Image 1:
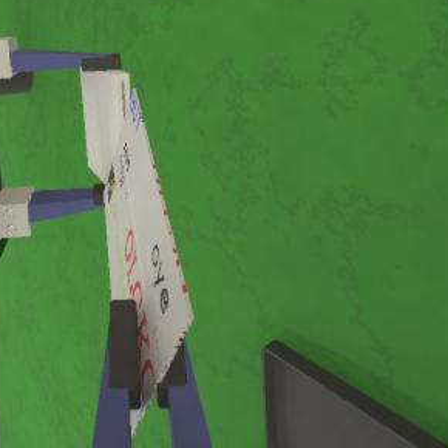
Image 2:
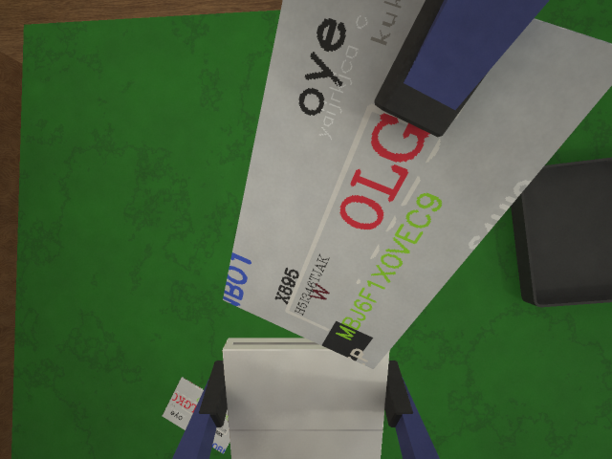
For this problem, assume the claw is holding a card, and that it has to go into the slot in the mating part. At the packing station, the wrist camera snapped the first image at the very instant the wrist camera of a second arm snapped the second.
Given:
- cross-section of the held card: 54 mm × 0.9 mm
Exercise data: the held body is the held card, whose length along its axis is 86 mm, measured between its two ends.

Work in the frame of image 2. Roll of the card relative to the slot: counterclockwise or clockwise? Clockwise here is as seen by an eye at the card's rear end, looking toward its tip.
clockwise
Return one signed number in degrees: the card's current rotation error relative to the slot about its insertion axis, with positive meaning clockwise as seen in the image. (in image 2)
12.3
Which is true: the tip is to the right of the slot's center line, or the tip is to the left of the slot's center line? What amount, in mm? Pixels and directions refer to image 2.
left, 3.4 mm
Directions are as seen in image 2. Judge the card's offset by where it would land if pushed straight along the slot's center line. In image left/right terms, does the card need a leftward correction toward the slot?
No
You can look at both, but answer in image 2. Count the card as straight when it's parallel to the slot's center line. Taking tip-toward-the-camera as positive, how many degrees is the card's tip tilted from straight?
-19.2 degrees
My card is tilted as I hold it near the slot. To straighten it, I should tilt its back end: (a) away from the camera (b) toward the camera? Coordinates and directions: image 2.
a
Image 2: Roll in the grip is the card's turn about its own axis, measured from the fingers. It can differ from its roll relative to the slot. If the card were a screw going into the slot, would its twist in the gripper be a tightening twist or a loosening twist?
It would be a tightening twist of 16.5 degrees.
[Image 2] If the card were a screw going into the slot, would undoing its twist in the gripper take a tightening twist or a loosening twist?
It would take a loosening twist of 16.5 degrees.
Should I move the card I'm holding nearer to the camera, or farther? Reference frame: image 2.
I should move it farther.
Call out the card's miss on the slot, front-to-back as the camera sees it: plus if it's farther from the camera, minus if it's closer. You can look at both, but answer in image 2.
-7.8 mm
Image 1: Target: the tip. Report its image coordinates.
(118, 144)
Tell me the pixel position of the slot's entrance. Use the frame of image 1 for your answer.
(126, 141)
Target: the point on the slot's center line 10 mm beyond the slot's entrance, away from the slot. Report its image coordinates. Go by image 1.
(136, 147)
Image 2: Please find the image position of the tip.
(296, 333)
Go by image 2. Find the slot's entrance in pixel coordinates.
(306, 343)
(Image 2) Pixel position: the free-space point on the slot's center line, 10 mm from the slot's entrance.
(306, 319)
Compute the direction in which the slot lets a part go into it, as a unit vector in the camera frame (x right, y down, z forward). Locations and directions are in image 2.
[0.00, 0.98, 0.21]
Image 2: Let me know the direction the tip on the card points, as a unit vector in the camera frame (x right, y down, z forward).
[-0.31, 0.82, 0.49]
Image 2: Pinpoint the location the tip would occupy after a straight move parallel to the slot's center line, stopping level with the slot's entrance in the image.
(296, 359)
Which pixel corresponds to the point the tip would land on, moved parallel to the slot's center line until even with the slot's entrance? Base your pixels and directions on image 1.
(109, 137)
